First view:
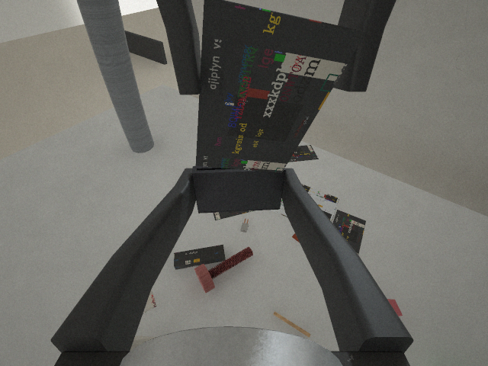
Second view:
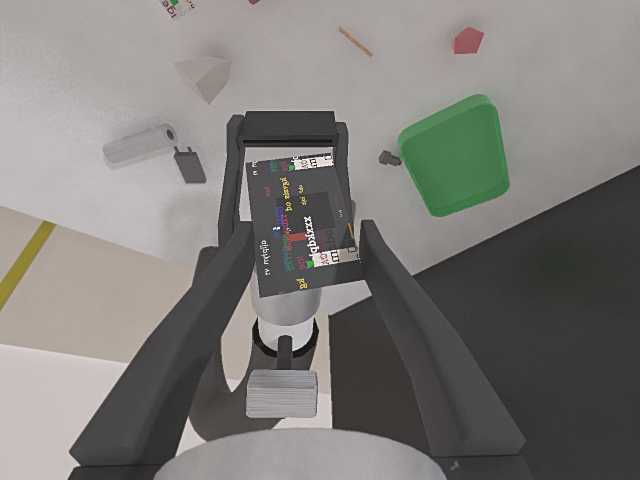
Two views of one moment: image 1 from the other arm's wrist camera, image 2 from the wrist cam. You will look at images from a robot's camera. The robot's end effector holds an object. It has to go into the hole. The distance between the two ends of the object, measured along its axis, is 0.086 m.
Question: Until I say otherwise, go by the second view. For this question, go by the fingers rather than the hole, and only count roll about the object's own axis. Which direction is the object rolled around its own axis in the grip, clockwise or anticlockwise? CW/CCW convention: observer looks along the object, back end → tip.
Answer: Clockwise
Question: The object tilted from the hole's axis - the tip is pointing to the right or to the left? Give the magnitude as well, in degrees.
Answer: 13° left
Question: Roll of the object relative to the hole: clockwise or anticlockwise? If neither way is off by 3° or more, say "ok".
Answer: ok
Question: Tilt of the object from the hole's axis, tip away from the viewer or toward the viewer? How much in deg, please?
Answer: 18° toward
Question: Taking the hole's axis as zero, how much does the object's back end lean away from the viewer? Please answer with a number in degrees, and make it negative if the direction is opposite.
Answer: 18
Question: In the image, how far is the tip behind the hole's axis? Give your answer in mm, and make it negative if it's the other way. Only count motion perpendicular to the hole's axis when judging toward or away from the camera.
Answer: 8
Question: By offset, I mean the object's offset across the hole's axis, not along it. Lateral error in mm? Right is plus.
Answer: 2 mm
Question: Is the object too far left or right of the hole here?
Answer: right
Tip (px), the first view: (240, 169)
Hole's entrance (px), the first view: (238, 167)
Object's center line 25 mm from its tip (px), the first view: (248, 142)
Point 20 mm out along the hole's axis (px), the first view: (238, 141)
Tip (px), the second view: (288, 157)
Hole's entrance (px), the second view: (287, 141)
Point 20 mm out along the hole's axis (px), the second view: (286, 158)
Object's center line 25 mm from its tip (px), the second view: (294, 190)
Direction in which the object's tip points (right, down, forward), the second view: [-0.19, -0.88, 0.43]
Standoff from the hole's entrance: 5 mm
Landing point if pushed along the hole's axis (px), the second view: (289, 153)
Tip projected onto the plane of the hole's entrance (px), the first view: (240, 175)
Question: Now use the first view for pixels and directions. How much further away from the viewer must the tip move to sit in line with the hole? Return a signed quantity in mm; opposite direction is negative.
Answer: 8
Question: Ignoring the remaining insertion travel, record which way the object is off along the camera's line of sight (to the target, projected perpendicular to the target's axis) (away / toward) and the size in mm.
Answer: Toward, 8 mm
